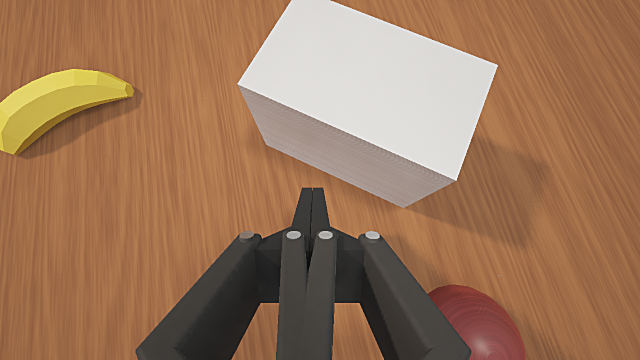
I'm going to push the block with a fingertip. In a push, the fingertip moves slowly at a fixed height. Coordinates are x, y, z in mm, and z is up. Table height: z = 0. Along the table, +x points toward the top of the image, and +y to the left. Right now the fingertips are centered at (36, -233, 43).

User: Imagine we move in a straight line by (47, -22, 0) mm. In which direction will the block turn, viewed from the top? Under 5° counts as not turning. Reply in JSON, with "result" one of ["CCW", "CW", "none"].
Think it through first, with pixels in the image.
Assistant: The push goes from (312, 207) to (354, 122).
In the image, it goes mostly up.
The center of mass is at (358, 113). Projected to the push's height, it's at (360, 106).
The push's line passes through the center of mass.
Pushing up, through the center of mass, slides it with almost no turn.
Answer: {"result": "none"}

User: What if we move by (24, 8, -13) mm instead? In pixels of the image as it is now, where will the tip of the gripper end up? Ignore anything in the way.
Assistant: (299, 169)

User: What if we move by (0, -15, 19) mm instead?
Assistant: (345, 201)
